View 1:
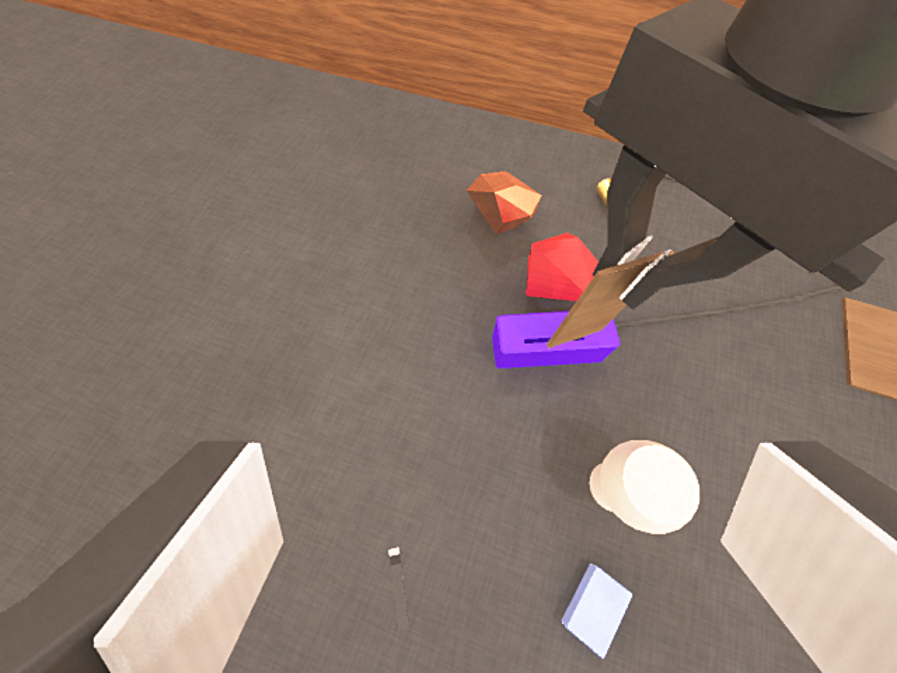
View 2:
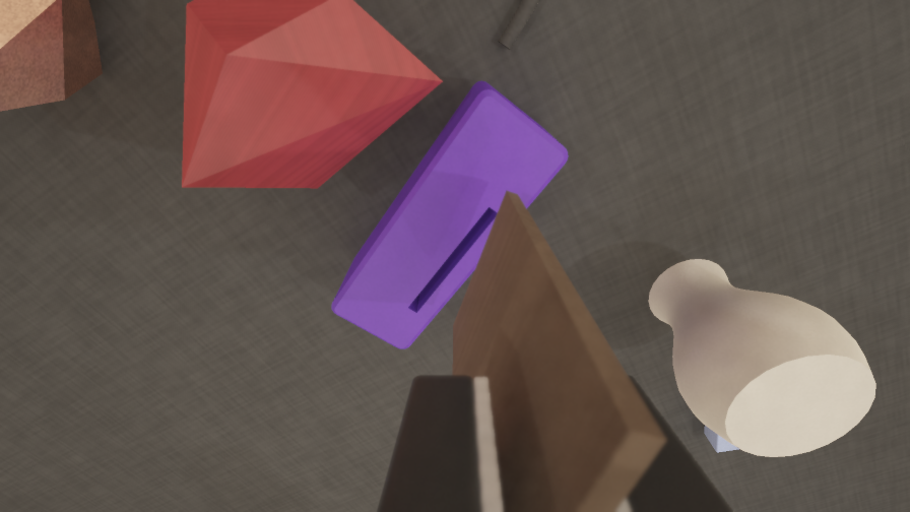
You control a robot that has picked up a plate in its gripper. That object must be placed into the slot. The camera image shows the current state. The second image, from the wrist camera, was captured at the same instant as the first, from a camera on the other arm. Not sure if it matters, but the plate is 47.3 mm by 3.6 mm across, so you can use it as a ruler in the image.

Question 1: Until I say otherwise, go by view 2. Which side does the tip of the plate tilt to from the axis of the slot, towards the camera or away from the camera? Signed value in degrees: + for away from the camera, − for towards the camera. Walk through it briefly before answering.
If it were straight, the plate would be seen about 28° from end-on
It's seen about 23° from end-on
Its tail end leans 28 - 23 = 5° towards the camera, so its tip points away from the camera
=> 5

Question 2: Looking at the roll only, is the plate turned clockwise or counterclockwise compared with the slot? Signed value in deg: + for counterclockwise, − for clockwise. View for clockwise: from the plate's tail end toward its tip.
17

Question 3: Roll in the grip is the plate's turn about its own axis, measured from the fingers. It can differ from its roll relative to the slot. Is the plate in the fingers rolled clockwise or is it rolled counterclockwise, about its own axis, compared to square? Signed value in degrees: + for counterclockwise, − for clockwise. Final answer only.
-19

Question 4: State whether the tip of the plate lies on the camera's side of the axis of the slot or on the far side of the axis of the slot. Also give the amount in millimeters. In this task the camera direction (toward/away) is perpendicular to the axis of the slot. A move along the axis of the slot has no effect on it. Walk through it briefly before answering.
View 2: tip at [483, 263], slot at [450, 263]
View 1: tip at [574, 337], slot at [554, 339]
Let g be the gap along the axis, d the offset away from view 2's camera, and s the offset to the right in view 2
s ≈ 10.6 mm
In view 2 it looks -0.2 mm out along the axis: 0.47 g + 0.88 d - 0.07 s = -0.2
In view 1 it looks 9.2 mm out along the axis: 0.47 g - 0.87 d - 0.18 s = 9.2
Solving: g = 12.5 mm, d = -6.0 mm
=> camera's side, 6.0 mm

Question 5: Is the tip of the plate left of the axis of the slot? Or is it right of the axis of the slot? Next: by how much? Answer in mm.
right, 10.6 mm

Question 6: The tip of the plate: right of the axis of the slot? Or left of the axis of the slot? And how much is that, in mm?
right, 10.6 mm

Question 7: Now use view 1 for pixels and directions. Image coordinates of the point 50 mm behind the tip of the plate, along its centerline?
[604, 302]

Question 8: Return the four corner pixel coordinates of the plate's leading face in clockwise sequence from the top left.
[545, 344], [599, 326], [602, 330], [548, 349]

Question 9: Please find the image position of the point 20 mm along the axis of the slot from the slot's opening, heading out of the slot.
[561, 328]

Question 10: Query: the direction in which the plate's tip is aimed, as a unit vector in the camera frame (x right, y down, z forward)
[-0.06, 0.45, 0.89]

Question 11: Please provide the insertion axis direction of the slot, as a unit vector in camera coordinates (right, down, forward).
[0.01, 0.40, 0.92]

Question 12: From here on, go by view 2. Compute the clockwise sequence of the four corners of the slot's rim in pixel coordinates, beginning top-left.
[489, 206], [498, 213], [416, 313], [407, 307]

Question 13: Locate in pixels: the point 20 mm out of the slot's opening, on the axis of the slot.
[449, 294]

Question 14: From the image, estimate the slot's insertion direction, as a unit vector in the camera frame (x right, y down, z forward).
[0.00, -0.45, 0.89]

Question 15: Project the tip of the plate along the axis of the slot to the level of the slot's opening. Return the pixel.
[481, 246]

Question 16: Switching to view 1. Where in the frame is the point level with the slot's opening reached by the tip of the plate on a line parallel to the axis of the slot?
[569, 343]
